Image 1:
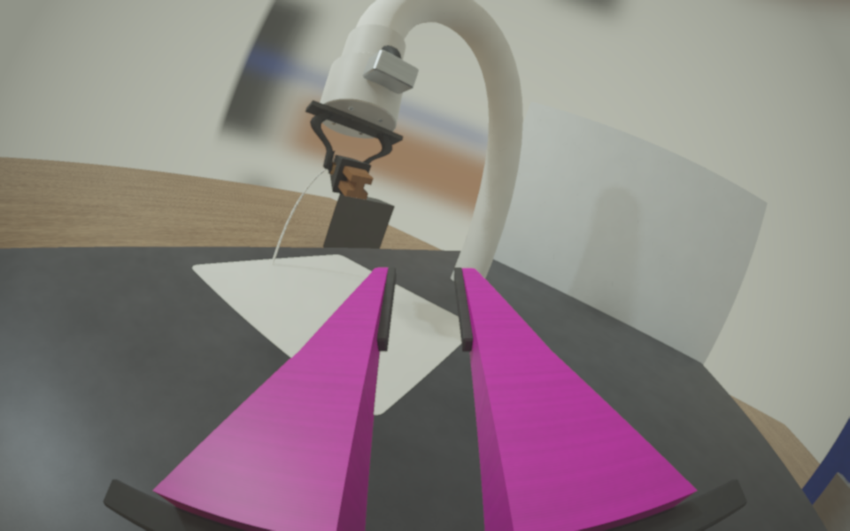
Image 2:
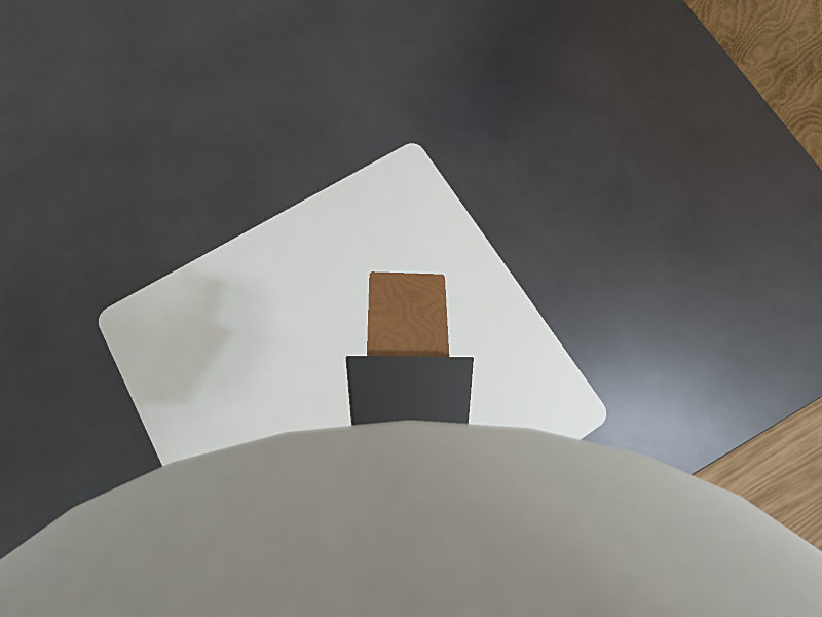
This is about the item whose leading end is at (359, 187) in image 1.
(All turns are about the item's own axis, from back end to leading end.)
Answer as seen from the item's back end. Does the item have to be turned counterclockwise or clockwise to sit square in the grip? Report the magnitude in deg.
6° counterclockwise
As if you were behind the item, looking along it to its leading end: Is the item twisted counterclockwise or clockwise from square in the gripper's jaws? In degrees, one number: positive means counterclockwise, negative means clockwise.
-6
